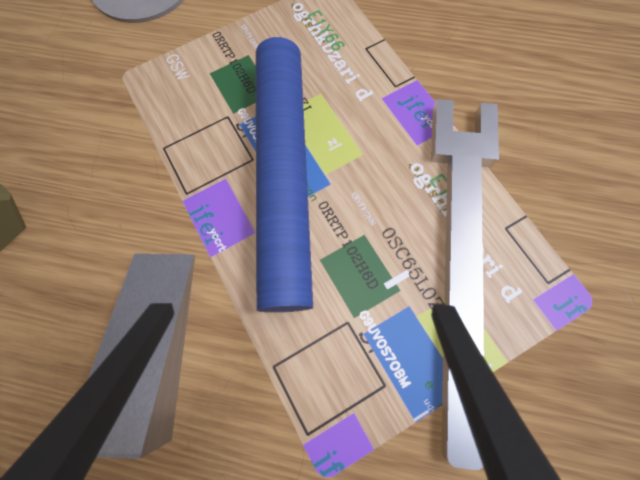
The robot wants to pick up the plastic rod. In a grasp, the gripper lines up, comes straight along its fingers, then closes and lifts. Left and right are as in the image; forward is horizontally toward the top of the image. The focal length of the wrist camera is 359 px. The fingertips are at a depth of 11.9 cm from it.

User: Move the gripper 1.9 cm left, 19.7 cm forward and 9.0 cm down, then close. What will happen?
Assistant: It slips out as the fingers close.

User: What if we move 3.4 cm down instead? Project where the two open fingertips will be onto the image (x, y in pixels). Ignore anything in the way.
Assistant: (206, 316) and (410, 318)

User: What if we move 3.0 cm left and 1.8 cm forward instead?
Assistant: (94, 257) and (338, 258)
